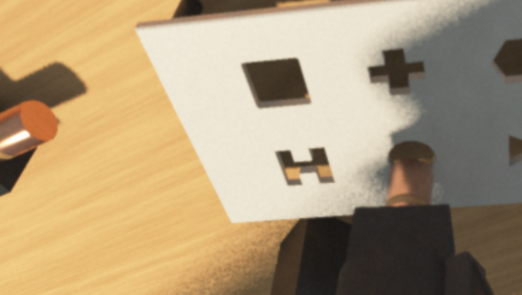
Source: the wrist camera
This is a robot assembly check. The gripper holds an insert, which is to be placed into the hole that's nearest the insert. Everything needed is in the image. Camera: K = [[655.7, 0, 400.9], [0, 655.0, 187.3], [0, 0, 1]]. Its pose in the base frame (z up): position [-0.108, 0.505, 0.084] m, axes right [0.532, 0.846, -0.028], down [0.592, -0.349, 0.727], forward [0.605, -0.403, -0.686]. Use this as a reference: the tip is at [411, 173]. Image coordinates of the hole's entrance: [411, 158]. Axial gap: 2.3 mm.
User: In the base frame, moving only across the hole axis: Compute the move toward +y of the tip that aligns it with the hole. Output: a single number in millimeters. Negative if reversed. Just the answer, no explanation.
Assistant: 1
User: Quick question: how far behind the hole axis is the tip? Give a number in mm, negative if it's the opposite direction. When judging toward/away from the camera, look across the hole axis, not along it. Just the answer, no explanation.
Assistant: 2
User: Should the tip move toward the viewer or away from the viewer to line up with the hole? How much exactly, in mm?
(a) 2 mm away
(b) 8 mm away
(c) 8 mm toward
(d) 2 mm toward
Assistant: d
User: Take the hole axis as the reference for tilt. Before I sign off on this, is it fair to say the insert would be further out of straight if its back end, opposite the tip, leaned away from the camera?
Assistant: Yes
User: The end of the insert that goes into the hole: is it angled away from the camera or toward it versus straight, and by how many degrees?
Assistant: Toward the camera, 2°
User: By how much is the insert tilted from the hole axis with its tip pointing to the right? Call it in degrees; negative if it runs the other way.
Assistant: 3
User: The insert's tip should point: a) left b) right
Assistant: a
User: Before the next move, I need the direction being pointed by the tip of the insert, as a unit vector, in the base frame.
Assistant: [0.00, 0.06, -1.00]
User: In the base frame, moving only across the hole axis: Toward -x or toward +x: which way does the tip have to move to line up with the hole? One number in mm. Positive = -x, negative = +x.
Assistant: 2
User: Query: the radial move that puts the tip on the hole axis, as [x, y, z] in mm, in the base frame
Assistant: [-2.1, 1.2, 0.0]
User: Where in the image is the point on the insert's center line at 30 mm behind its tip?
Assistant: [401, 280]
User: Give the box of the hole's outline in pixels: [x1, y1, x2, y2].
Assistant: [388, 141, 434, 175]
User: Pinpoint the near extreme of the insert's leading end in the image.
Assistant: [411, 158]
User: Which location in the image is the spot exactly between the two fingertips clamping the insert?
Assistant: [397, 288]
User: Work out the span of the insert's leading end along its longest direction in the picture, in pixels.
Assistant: 42 px
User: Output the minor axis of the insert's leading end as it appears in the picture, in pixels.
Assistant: 28 px
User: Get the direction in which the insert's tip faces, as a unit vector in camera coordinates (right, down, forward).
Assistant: [0.08, -0.75, 0.66]
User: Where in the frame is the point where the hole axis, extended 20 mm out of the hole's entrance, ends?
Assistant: [409, 224]
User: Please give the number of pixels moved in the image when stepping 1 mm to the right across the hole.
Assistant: 4.3
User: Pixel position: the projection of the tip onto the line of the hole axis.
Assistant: [411, 165]
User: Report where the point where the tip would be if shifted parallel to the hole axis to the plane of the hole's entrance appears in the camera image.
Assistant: [411, 166]
